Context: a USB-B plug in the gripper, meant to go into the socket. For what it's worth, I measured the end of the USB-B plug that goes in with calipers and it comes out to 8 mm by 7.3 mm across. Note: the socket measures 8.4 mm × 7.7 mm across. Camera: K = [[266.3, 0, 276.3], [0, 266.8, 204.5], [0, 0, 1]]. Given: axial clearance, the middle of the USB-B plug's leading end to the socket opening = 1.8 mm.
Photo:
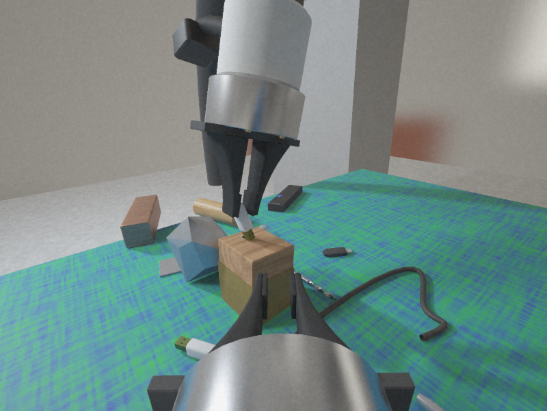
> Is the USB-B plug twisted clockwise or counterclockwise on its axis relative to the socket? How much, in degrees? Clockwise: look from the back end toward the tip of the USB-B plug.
Can't tell exactly from this view: probably between 26° clockwise and 28° counterclockwise. I'd look again from closer, or from another side.

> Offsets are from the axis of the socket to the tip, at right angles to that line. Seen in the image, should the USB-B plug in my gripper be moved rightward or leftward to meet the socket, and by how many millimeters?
Leftward, 3.4 mm

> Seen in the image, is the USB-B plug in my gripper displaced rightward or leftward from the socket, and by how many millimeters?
Rightward, 3.4 mm

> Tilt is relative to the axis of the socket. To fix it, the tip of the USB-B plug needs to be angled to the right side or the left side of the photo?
It needs to be angled to the left side.

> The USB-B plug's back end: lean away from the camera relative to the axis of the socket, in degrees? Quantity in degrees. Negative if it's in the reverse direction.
-10

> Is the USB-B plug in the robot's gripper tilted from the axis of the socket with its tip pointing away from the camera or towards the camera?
Away

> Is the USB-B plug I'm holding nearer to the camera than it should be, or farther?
It's nearer than it should be.

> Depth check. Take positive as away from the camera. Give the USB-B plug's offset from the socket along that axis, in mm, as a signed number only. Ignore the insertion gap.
-6.1

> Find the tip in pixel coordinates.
[250, 238]

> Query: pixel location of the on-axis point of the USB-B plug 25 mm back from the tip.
[241, 216]

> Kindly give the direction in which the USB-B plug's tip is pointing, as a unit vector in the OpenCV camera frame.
[0.29, 0.82, 0.49]

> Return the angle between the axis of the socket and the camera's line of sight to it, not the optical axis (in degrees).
64°

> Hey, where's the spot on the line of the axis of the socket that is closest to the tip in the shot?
[247, 235]

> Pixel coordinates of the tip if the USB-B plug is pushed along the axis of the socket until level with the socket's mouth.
[250, 239]

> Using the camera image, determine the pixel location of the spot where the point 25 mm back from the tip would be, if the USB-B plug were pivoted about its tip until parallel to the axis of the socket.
[250, 212]
